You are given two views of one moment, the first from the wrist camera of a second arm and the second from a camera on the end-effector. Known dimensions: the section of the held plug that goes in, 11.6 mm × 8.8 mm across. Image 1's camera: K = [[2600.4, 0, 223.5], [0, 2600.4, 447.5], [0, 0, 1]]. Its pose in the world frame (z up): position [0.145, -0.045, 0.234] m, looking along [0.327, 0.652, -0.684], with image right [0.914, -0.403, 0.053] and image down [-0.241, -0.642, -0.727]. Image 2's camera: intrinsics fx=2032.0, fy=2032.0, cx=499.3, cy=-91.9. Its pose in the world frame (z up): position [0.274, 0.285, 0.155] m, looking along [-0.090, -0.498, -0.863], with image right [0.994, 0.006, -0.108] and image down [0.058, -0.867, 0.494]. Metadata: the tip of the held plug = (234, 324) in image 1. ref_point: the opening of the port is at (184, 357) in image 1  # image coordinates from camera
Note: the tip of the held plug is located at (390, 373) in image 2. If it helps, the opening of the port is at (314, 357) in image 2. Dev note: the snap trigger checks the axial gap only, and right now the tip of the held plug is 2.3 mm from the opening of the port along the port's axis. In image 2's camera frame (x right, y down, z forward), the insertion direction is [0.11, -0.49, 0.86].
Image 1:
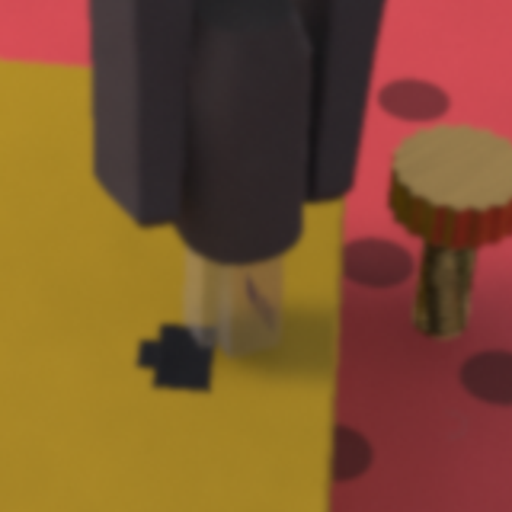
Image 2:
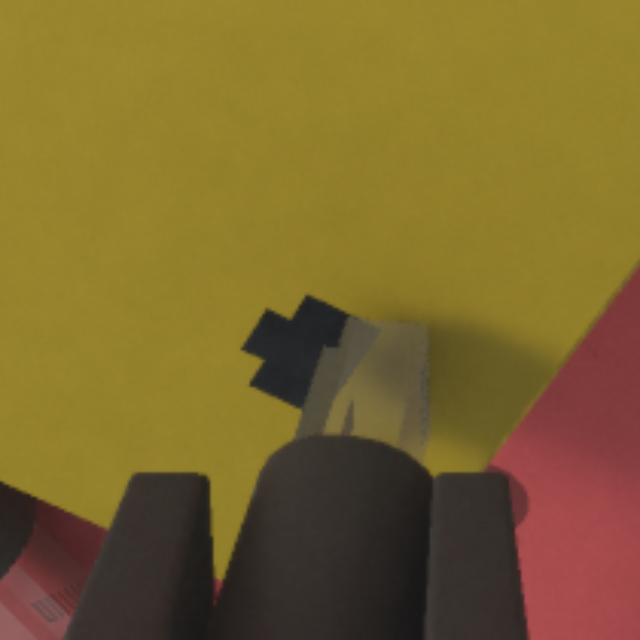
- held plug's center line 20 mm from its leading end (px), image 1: (237, 191)
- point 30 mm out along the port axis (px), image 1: (196, 155)
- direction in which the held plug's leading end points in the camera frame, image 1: [-0.01, 0.73, 0.69]
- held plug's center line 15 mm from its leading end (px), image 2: (353, 506)
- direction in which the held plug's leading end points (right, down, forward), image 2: [0.14, -0.48, 0.87]
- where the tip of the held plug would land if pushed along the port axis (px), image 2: (395, 354)
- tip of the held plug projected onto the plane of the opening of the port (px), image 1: (233, 338)
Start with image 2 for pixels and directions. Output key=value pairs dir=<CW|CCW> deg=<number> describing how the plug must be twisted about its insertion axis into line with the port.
dir=CW deg=29
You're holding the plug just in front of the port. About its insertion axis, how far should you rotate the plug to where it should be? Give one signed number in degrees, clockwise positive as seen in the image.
+29°
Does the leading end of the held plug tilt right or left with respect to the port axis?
right
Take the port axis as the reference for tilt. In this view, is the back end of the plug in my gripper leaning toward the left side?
Yes
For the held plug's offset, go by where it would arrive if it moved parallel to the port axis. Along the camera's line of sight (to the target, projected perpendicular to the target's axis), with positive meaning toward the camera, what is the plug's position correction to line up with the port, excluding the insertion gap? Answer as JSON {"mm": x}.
{"mm": -2.5}
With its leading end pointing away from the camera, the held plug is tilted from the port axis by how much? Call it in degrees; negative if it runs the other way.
0
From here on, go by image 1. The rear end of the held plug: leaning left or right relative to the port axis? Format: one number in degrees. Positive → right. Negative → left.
-2
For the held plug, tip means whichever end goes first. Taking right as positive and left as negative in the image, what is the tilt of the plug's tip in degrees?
2°
